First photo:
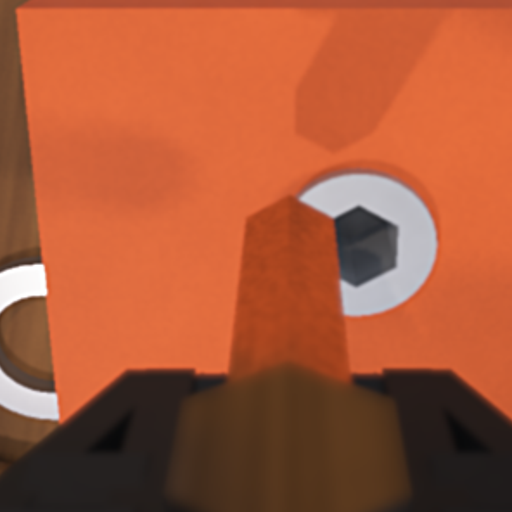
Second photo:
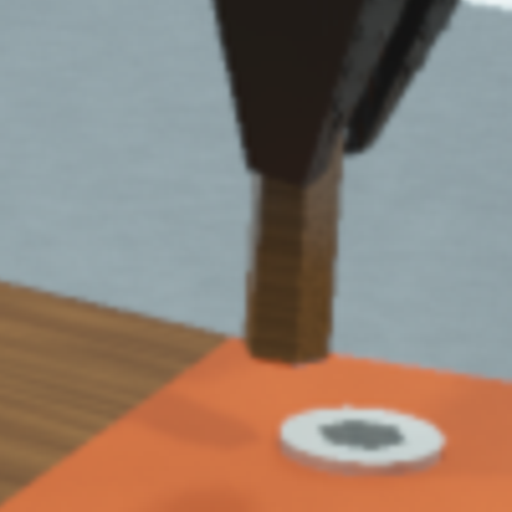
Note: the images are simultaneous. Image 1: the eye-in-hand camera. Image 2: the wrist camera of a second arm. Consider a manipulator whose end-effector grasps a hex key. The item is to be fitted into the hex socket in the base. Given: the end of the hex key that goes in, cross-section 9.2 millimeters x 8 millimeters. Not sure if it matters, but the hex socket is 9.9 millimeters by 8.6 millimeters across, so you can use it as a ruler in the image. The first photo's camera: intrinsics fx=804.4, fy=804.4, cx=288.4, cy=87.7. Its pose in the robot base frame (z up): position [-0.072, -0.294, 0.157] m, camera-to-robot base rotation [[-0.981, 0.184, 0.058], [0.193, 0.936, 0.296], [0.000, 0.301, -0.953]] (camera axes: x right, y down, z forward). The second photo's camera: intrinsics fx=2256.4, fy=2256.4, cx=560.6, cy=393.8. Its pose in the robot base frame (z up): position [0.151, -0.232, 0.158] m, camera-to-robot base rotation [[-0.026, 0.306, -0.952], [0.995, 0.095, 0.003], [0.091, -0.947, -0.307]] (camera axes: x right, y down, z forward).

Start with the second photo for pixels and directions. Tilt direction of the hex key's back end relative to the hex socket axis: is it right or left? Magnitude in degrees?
0.2 degrees right
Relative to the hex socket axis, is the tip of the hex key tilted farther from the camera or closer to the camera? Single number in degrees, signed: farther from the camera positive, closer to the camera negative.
0.2
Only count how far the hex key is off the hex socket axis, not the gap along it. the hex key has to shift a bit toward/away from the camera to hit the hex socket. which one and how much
away, 5.1 mm
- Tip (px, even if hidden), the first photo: x=289, y=237
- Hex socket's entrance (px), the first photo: x=357, y=247
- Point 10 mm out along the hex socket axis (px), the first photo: x=366, y=298
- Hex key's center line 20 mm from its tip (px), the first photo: x=289, y=376
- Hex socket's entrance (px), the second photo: x=362, y=434
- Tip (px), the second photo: x=286, y=355
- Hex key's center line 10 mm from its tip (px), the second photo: x=291, y=259
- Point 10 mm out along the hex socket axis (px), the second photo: x=368, y=342
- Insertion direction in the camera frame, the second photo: [-0.09, 0.95, 0.31]
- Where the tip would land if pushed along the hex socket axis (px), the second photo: x=281, y=446
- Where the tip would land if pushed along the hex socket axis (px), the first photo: x=289, y=192
